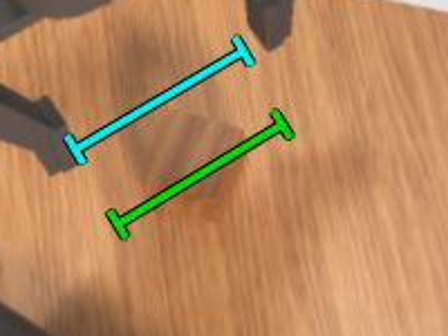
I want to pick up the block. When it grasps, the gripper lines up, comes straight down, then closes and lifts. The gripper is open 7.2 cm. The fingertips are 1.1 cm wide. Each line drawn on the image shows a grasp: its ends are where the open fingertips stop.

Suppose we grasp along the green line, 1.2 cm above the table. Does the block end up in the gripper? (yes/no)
yes
